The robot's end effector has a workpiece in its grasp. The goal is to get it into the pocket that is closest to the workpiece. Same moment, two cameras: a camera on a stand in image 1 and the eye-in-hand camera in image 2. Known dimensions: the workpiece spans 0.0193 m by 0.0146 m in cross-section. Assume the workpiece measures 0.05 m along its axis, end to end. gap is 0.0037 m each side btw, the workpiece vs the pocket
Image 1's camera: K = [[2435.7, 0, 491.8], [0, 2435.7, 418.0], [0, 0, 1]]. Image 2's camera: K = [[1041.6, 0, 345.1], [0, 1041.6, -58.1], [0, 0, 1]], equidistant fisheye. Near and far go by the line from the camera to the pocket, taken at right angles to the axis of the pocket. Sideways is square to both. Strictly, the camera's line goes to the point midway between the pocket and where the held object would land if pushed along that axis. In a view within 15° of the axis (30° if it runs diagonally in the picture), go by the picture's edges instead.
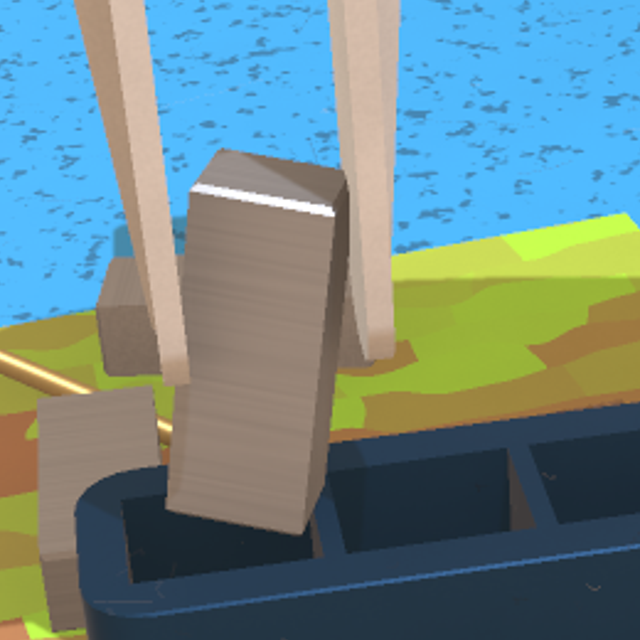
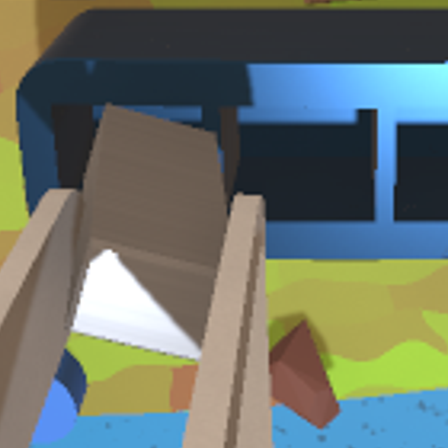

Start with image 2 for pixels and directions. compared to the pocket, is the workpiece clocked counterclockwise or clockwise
clockwise
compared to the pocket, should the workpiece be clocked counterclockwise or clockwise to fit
counterclockwise
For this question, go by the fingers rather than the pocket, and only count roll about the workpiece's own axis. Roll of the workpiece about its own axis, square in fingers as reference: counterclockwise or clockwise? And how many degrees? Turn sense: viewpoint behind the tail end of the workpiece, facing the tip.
19 deg clockwise
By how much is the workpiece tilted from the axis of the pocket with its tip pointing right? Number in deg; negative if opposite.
-9
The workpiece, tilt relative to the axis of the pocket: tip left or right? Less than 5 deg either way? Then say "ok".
Left
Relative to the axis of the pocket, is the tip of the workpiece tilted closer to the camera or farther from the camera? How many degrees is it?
5 deg farther
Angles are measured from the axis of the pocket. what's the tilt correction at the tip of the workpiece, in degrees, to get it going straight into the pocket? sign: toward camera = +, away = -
+5°
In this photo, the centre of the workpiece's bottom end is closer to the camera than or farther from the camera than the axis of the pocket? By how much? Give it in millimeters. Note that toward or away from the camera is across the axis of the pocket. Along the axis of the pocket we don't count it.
4.3 mm closer
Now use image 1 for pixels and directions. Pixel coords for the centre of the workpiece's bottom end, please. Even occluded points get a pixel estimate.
x=246, y=501
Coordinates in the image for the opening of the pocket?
x=220, y=527
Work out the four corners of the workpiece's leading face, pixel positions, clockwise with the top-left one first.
x=197, y=468, x=316, y=491, x=296, y=535, x=172, y=512
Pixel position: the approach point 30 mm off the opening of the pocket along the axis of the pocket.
x=197, y=340
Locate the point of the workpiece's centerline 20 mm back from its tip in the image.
x=257, y=376
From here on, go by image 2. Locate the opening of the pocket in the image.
x=129, y=163
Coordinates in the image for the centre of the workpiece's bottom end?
x=149, y=154
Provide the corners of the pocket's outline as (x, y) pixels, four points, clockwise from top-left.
x=50, y=103, x=201, y=107, x=207, y=221, x=62, y=215
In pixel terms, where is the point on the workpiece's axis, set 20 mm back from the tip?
x=149, y=205
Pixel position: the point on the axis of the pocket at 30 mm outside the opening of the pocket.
x=91, y=246
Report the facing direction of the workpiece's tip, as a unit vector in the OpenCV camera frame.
[-0.17, -0.20, 0.96]
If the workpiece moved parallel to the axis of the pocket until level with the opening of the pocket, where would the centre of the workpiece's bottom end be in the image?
x=151, y=149
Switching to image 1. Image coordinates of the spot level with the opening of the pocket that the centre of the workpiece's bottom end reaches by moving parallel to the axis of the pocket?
x=247, y=513
